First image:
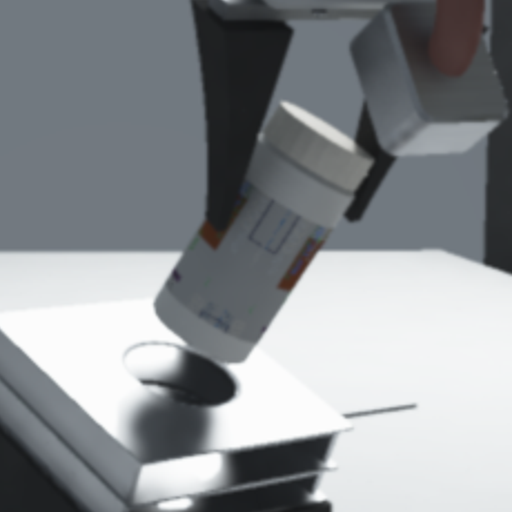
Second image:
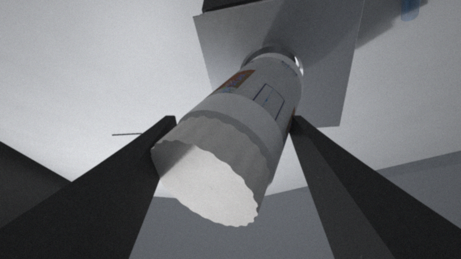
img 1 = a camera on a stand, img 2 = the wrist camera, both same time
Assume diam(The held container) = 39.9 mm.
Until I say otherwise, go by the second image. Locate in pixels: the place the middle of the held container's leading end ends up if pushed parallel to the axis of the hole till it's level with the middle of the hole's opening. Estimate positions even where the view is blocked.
(270, 75)
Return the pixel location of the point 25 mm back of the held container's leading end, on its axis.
(260, 101)
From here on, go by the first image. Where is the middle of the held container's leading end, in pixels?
(196, 336)
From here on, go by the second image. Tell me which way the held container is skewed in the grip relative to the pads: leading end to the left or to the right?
right
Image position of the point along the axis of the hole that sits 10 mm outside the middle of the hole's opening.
(270, 82)
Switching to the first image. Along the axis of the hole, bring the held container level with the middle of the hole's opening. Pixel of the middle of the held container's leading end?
(183, 374)
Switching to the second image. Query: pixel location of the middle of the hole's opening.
(270, 77)
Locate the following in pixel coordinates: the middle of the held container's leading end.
(271, 84)
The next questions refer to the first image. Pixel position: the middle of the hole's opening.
(182, 372)
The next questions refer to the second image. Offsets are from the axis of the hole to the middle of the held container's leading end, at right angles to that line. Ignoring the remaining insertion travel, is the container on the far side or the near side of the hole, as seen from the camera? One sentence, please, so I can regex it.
It is on the near side.
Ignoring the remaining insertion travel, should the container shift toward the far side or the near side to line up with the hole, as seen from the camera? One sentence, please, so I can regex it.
It should shift toward the far side.
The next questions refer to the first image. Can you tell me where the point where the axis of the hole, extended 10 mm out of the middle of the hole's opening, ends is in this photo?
(190, 349)
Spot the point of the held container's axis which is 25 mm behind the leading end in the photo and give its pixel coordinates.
(233, 278)
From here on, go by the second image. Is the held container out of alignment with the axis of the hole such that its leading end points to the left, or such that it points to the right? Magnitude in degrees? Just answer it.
17° right
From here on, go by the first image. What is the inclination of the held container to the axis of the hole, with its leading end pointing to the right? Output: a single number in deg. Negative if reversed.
-14
